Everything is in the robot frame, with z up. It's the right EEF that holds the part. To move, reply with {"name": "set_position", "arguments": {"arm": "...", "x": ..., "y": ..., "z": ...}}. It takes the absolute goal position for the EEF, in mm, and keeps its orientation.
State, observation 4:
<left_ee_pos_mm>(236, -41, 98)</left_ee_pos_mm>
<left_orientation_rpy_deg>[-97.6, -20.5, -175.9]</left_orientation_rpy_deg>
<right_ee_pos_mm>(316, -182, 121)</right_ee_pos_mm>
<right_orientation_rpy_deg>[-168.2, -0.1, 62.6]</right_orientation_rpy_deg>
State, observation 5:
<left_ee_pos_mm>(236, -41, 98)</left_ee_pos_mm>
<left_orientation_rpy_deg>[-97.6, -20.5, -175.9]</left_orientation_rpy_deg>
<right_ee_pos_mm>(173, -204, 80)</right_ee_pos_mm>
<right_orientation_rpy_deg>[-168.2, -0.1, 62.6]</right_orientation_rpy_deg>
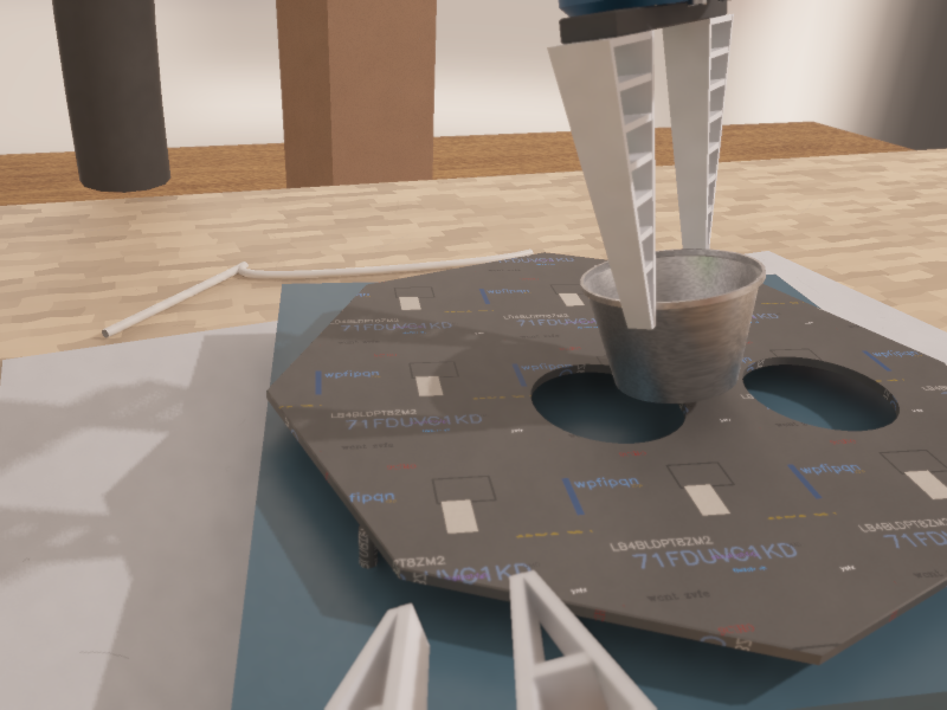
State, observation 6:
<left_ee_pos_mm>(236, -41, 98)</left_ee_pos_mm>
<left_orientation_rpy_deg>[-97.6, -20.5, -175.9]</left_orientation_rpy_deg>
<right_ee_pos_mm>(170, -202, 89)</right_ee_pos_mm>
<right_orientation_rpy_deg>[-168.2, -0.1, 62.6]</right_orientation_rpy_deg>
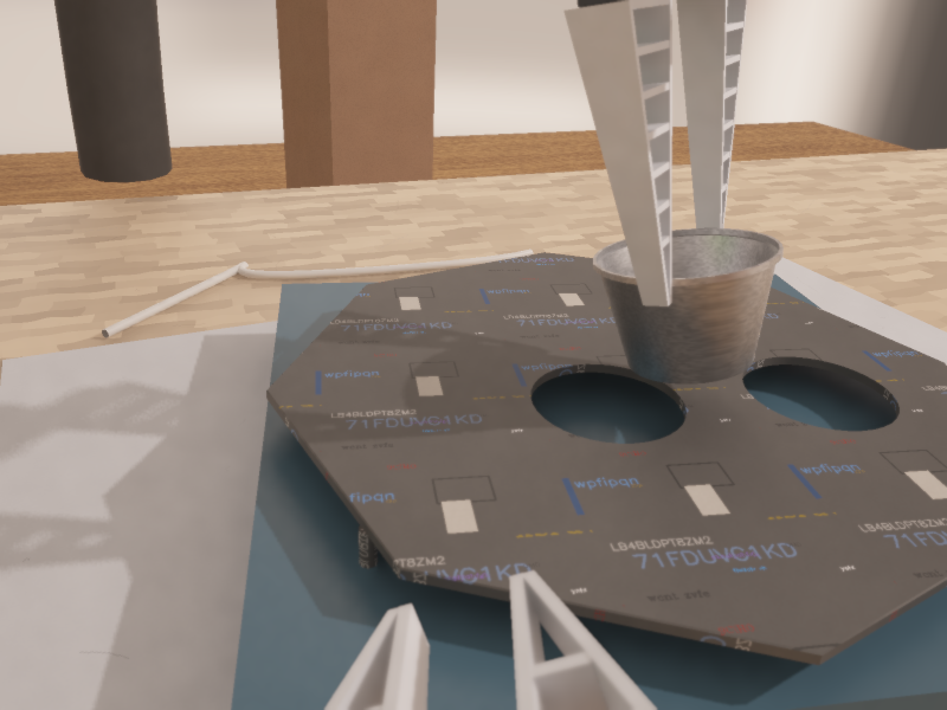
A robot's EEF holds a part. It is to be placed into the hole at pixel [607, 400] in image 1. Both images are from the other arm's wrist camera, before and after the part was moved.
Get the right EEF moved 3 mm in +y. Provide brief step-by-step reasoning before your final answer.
Now at (170, -202, 89)
Move by (0, 3, 0)
x: 170 + 0 = 170
y: -202 + 3 = -199
z: 89 + 0 = 89
Answer: {"name": "set_position", "arguments": {"arm": "right", "x": 170, "y": -199, "z": 89}}

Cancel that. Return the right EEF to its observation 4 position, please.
{"name": "set_position", "arguments": {"arm": "right", "x": 316, "y": -182, "z": 121}}
